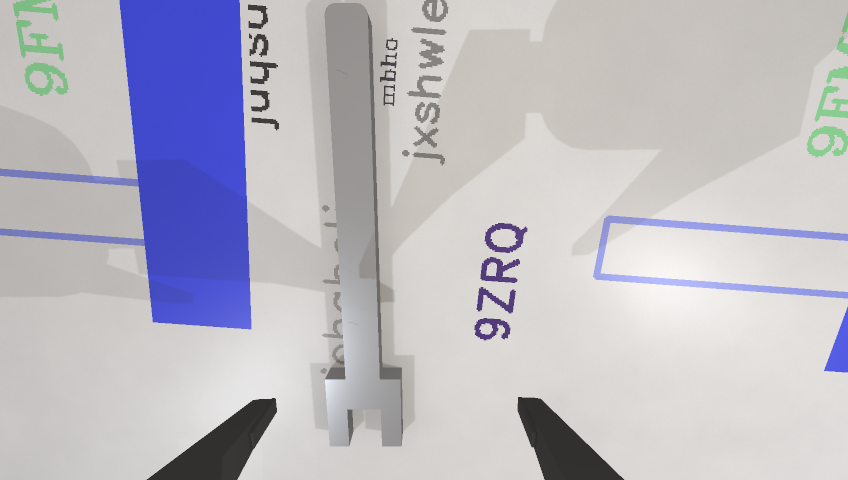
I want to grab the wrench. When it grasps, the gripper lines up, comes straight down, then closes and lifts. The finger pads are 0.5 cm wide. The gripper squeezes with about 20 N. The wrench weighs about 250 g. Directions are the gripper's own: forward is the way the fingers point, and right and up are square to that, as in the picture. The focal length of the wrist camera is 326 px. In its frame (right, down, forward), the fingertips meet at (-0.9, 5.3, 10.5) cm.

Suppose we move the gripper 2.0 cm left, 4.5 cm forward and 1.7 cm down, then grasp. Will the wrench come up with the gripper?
Yes
